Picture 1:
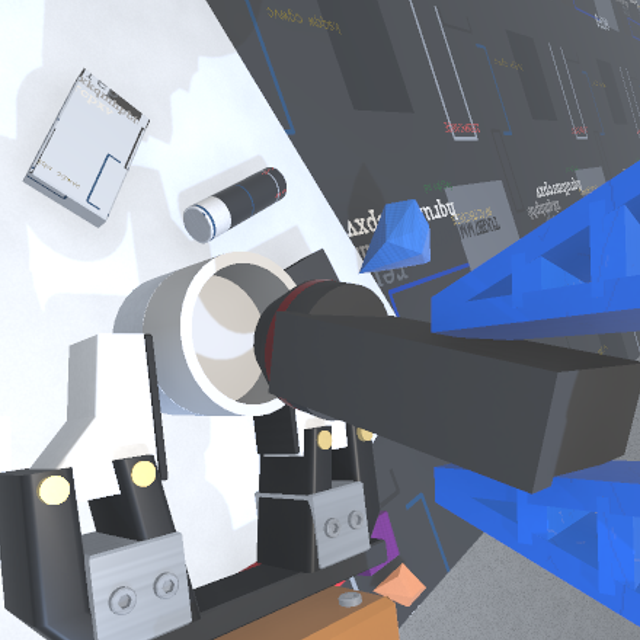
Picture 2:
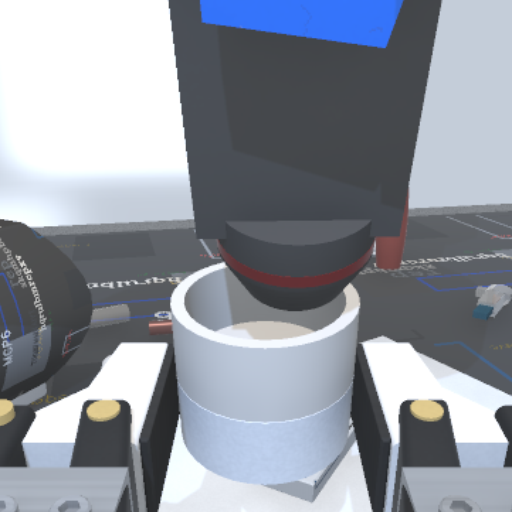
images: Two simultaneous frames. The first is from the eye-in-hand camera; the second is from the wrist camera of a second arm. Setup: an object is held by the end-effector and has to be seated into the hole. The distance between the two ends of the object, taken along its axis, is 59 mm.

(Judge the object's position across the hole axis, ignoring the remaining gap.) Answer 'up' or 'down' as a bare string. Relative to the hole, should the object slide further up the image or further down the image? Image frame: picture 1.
up
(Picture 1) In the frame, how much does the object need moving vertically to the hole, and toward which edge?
1.9 mm, toward the top edge
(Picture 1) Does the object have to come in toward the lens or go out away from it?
in
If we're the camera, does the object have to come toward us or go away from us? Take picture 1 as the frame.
toward us
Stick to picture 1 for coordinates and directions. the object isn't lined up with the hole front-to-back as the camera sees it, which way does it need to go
forward, toward the camera
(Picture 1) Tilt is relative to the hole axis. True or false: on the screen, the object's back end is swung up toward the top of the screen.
False
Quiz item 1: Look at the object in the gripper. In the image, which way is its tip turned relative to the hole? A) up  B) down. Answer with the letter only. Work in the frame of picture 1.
A
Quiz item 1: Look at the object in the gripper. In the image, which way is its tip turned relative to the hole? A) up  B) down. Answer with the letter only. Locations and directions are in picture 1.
A
